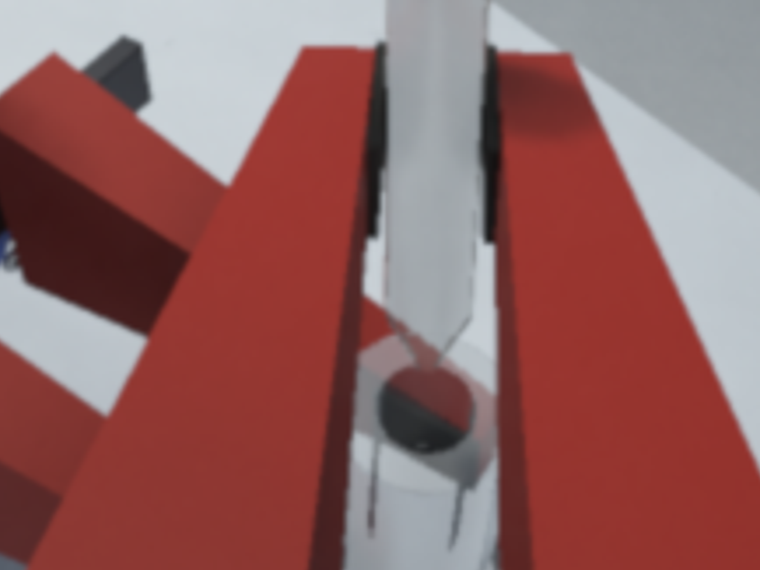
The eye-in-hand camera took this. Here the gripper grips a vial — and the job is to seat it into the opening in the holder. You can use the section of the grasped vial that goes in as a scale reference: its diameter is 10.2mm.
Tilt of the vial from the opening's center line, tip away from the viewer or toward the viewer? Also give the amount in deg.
9° toward
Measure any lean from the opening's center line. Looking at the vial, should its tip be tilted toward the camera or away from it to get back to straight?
away
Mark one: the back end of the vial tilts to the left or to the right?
left
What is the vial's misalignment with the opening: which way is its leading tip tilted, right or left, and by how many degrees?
Right, 3 degrees
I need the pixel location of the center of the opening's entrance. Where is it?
(426, 407)
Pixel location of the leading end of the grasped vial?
(426, 364)
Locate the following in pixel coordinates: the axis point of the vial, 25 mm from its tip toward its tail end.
(431, 201)
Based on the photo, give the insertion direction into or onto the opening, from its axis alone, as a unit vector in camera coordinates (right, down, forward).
[-0.04, 0.76, 0.64]
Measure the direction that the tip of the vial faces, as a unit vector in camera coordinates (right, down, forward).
[-0.01, 0.86, 0.52]
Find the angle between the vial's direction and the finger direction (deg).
90
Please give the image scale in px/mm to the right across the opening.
8.2
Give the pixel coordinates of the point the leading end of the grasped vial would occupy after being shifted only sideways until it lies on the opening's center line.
(431, 360)
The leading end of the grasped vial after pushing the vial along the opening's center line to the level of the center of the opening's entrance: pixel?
(421, 411)
